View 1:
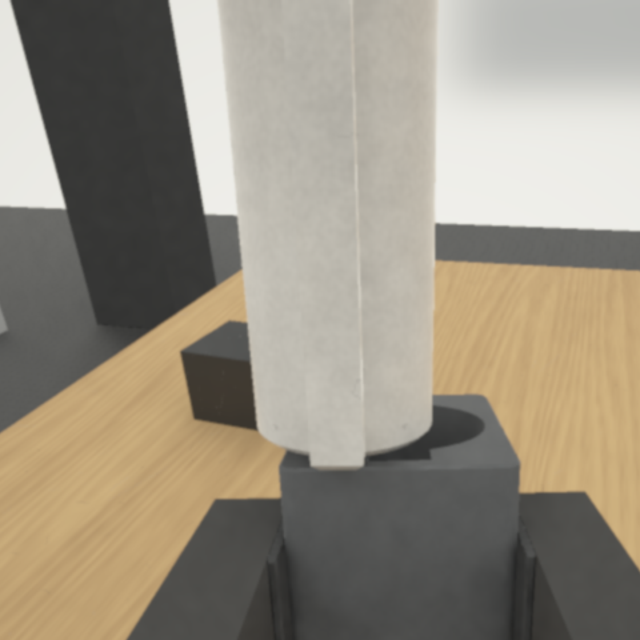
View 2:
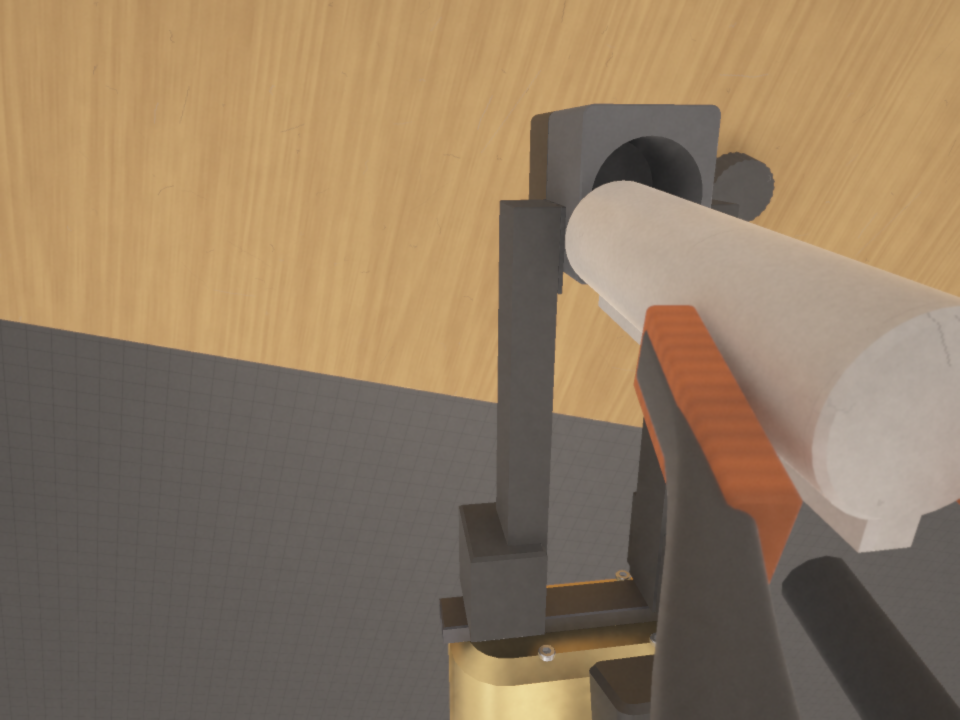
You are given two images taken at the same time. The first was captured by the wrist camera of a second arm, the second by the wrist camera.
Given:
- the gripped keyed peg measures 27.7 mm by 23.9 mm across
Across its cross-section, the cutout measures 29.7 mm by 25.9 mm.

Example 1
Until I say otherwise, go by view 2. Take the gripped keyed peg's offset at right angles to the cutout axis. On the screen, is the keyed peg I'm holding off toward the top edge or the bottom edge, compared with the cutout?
bottom
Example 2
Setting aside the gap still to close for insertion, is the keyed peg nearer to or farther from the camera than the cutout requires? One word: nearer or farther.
nearer
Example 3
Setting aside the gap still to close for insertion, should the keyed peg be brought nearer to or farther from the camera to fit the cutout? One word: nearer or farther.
farther
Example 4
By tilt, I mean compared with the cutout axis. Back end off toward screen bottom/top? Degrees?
Toward screen bottom, 4°
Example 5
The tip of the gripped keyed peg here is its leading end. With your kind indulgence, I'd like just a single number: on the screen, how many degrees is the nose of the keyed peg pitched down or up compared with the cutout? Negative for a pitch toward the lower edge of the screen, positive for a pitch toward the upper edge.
+4°
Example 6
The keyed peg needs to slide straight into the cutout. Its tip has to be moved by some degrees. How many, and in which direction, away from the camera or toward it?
2 degrees, away from the camera.
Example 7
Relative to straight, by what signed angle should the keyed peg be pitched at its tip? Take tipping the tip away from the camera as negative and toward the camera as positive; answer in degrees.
-2°
